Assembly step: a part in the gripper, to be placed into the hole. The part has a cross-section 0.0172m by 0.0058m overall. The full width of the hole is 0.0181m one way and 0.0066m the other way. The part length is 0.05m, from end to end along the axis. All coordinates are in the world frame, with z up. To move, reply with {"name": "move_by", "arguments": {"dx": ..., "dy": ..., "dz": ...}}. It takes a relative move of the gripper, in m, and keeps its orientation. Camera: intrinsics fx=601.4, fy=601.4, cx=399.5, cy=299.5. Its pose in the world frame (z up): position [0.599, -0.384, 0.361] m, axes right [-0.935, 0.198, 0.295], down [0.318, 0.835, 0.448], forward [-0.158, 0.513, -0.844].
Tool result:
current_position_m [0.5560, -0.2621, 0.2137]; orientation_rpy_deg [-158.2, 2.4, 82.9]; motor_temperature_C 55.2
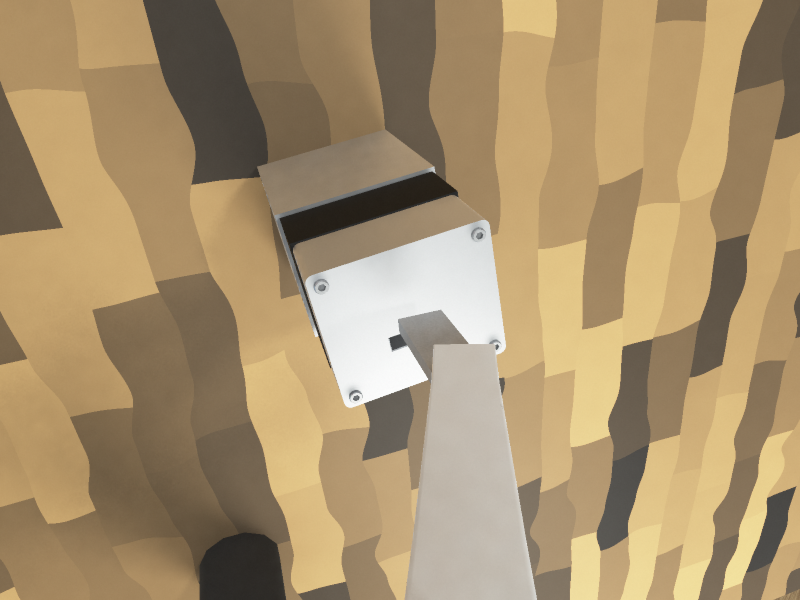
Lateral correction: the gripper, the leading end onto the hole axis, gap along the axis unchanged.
{"name": "move_by", "arguments": {"dx": 0.0014, "dy": 0.0191, "dz": 0.0000}}
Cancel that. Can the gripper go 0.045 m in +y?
{"name": "move_by", "arguments": {"dx": 0.0000, "dy": 0.0450, "dz": 0.0000}}
